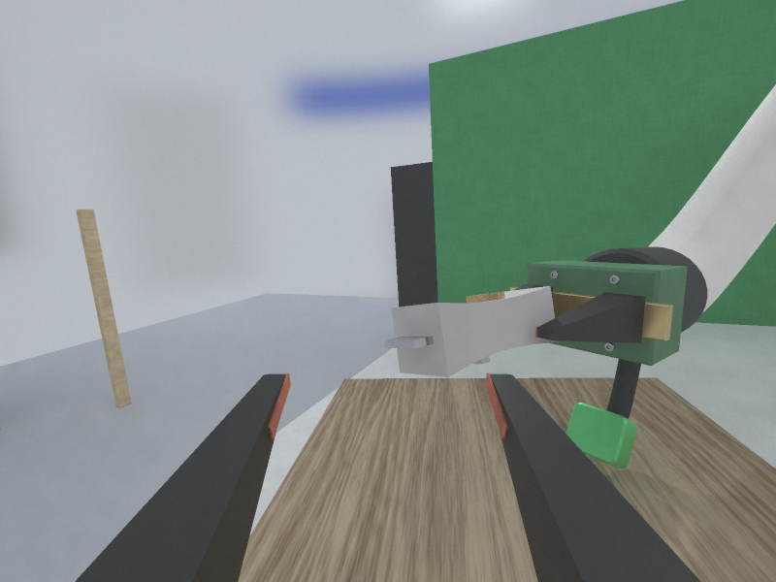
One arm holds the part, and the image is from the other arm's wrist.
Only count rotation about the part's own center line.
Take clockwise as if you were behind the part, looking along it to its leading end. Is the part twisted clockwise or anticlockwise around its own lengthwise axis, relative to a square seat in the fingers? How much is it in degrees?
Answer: 12° clockwise
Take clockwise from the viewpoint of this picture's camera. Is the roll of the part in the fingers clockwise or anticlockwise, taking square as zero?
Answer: Anticlockwise
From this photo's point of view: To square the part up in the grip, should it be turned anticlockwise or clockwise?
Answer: Clockwise
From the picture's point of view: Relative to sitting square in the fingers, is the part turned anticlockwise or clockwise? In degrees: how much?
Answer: 12° anticlockwise
